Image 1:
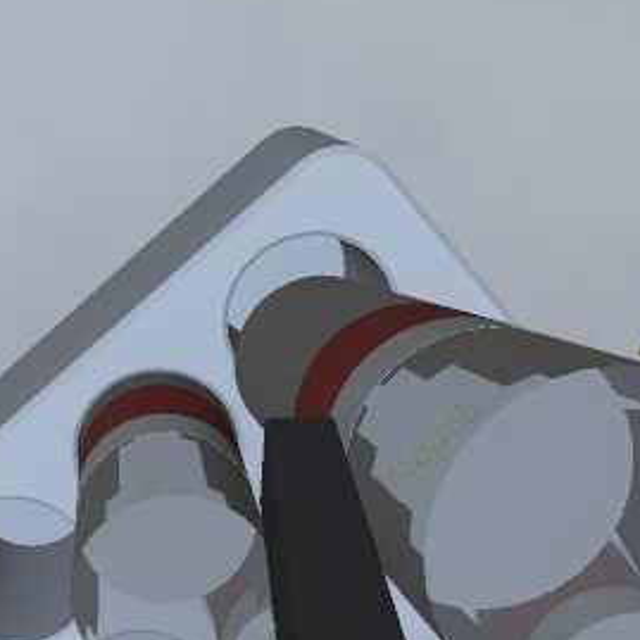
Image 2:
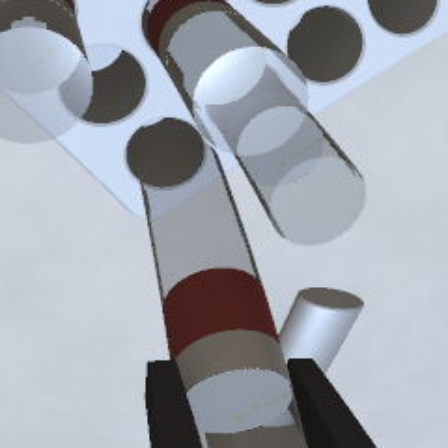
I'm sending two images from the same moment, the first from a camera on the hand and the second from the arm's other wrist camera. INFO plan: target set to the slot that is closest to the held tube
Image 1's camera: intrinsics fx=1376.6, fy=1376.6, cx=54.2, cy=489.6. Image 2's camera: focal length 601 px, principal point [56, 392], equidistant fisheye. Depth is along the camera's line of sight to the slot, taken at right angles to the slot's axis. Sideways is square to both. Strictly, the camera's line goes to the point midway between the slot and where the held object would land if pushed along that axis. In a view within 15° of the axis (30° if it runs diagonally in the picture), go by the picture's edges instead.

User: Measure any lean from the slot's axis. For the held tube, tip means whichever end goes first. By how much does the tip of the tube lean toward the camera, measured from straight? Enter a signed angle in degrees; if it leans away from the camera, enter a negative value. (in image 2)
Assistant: 4.7°
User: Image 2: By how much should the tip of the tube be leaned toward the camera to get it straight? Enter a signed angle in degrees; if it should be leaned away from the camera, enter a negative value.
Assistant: -4.7°
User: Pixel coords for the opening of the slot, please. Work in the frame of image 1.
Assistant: [312, 320]
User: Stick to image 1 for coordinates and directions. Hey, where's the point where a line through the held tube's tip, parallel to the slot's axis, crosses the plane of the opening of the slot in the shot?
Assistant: [304, 340]
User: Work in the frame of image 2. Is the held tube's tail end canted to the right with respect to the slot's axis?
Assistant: No
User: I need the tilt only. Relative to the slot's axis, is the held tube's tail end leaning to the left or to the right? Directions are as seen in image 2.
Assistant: Left
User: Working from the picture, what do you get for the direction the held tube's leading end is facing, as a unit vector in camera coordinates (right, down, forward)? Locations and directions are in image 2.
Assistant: [-0.01, -0.83, 0.56]
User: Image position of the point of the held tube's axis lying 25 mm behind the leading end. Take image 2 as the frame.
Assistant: [193, 219]
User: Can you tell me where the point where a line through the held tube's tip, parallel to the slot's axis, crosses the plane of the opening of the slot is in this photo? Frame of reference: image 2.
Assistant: [169, 146]
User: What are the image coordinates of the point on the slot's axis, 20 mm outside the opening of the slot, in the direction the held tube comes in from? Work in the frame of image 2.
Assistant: [177, 184]
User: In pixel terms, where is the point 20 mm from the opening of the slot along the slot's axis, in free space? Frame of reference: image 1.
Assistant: [330, 346]
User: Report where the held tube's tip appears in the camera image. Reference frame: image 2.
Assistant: [179, 169]
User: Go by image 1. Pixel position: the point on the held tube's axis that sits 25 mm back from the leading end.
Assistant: [351, 382]
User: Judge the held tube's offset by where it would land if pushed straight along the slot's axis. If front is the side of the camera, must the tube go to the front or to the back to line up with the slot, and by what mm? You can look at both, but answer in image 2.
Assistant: To the back, 2.5 mm.
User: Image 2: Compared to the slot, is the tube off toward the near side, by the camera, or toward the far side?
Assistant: Toward the near side, 2.5 mm.
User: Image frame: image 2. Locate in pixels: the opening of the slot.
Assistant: [166, 154]
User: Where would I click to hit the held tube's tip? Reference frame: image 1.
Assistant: [318, 361]
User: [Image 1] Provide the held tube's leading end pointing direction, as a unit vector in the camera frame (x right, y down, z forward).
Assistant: [0.01, -0.21, 0.98]
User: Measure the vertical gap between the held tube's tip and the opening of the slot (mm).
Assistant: 15.9
